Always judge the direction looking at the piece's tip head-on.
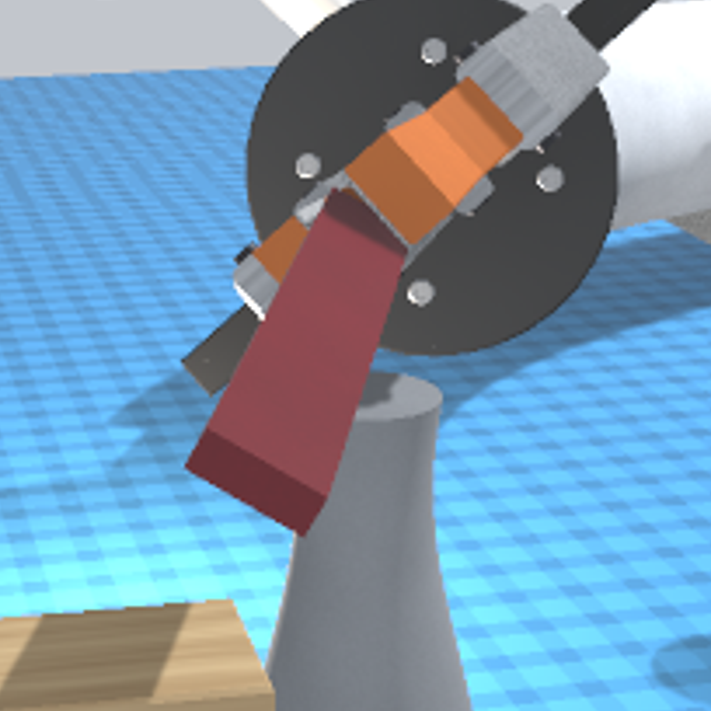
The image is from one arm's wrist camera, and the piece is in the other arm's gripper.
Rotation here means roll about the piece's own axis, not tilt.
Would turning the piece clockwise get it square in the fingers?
yes
